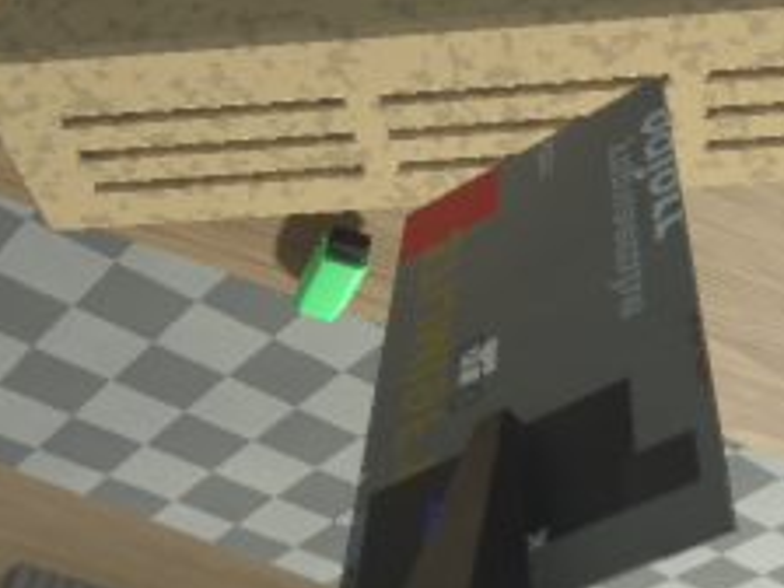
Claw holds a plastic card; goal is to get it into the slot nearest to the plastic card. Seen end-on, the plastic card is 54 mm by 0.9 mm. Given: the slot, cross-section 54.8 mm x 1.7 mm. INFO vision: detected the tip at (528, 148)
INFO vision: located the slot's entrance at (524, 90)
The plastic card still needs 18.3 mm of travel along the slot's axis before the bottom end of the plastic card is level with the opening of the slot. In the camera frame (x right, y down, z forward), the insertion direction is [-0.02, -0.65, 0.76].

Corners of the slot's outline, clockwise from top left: (383, 96), (665, 76), (665, 83), (384, 103)
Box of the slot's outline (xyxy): [383, 76, 665, 103]
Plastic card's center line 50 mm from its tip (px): (522, 364)
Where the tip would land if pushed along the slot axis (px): (528, 83)
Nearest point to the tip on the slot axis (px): (523, 155)

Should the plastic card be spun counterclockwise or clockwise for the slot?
Clockwise

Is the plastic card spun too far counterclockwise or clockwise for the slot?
Counterclockwise

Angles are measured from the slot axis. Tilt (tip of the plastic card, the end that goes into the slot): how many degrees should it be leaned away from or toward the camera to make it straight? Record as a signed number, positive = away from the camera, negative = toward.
-6°

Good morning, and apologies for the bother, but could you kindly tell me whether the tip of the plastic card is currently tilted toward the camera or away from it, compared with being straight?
Away
